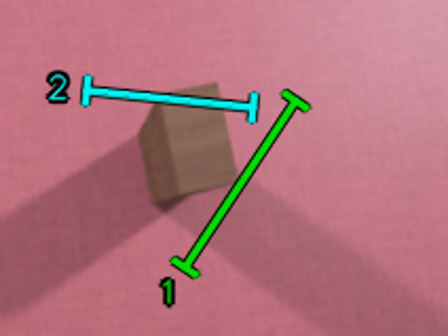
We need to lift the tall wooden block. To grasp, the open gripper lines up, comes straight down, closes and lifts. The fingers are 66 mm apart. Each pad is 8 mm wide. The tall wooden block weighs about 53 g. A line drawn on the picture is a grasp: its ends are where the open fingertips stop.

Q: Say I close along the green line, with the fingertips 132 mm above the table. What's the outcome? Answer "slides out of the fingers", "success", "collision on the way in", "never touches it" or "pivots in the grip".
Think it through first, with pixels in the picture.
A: Open fingertips: (185, 267) and (295, 100)
Way in: clear.
Between the pads: nothing. They close 3 mm short of it.
Answer: never touches it
